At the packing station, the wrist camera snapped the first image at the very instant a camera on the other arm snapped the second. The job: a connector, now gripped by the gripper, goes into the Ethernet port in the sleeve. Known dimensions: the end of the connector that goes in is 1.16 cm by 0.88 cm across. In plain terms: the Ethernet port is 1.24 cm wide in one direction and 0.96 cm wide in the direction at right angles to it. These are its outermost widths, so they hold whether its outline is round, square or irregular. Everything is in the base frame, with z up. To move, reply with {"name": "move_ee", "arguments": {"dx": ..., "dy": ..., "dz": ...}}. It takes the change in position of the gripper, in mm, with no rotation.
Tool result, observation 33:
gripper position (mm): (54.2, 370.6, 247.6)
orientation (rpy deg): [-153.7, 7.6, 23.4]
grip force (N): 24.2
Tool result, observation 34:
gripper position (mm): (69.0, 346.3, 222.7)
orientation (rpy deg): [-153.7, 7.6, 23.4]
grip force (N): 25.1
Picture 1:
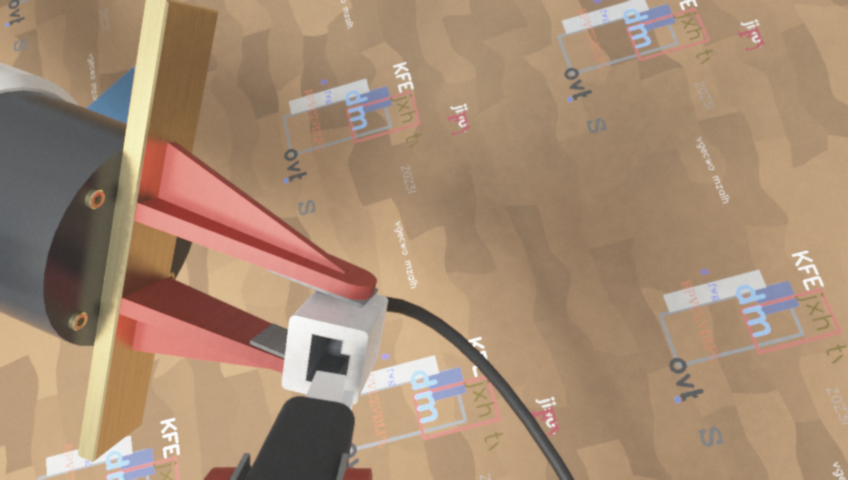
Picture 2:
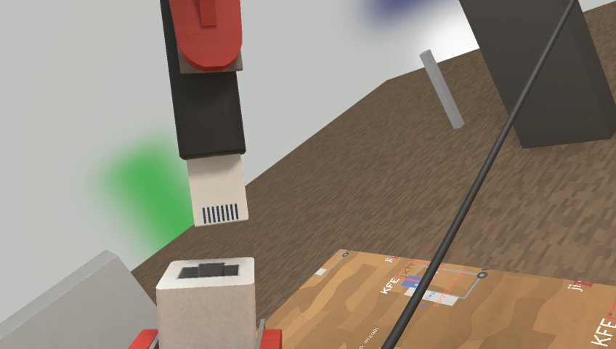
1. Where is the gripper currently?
(69.0, 346.3, 222.7)
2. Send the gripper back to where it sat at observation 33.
{"name": "move_ee", "arguments": {"dx": -14.8, "dy": 24.3, "dz": 24.9}}
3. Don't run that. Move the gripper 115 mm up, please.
{"name": "move_ee", "arguments": {"dx": 0.0, "dy": 0.0, "dz": 115.0}}
